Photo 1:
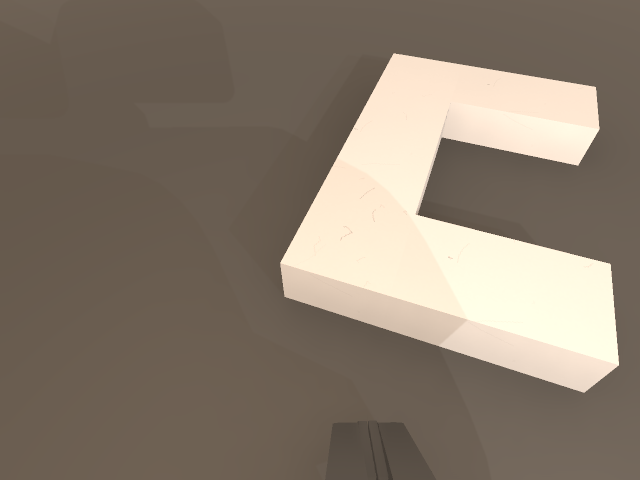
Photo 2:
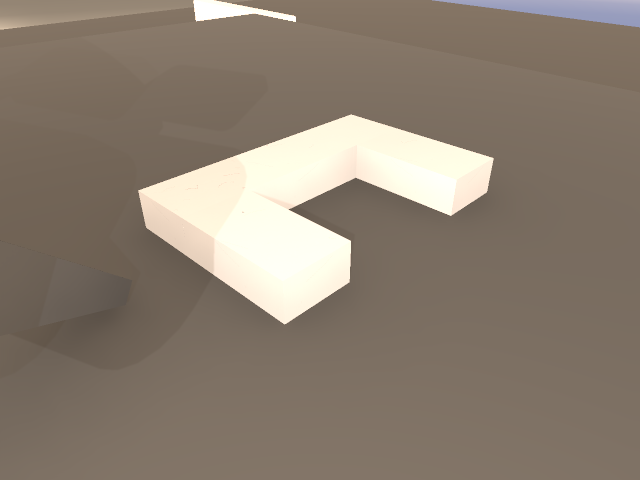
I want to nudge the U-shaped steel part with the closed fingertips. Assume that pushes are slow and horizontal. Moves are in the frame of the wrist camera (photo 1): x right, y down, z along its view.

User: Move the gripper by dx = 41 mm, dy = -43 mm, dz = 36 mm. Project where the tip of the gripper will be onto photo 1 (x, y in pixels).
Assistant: [487, 241]

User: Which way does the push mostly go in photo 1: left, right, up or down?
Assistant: up

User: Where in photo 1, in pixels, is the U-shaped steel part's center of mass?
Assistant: [441, 171]

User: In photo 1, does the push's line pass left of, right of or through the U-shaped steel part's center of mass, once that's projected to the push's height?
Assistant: Right of it

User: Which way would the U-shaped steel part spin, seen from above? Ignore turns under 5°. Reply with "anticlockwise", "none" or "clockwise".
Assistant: anticlockwise

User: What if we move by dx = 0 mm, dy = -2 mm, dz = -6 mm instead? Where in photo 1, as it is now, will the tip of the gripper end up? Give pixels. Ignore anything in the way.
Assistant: [370, 436]

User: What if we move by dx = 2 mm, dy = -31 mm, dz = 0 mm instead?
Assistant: [375, 294]

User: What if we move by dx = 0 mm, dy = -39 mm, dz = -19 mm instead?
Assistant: [378, 263]

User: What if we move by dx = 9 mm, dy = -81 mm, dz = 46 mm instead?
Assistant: [379, 127]

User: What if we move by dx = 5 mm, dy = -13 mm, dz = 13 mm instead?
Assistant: [379, 358]
